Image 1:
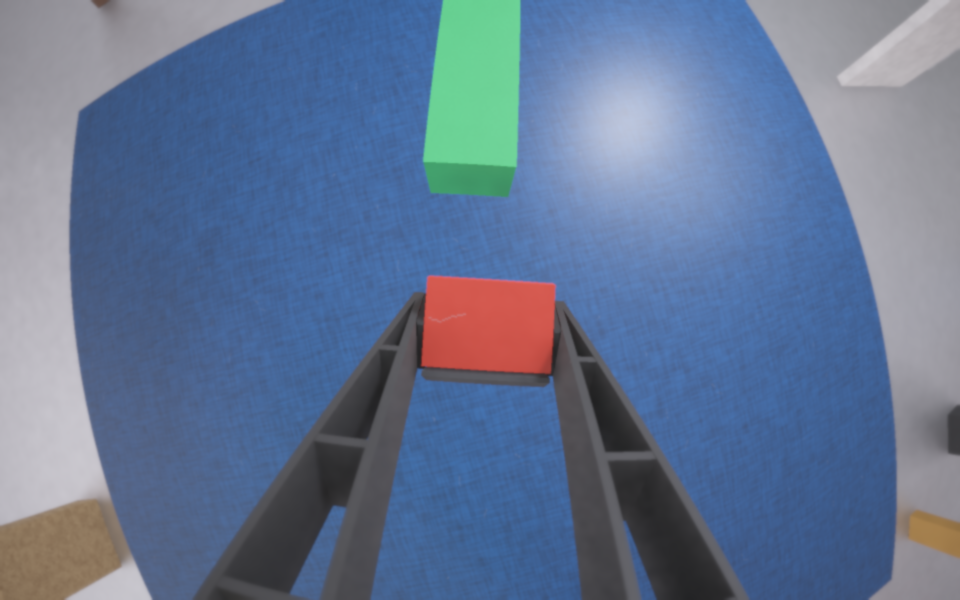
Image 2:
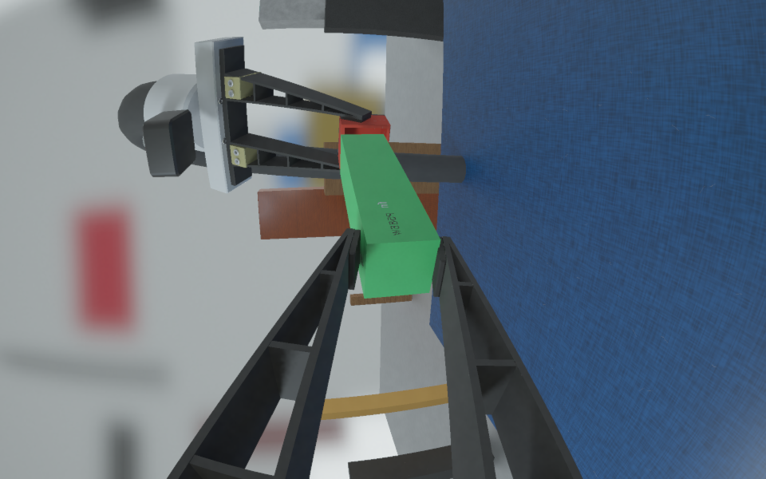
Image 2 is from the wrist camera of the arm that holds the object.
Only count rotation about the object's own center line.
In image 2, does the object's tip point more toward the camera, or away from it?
away
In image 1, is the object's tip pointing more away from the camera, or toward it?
toward
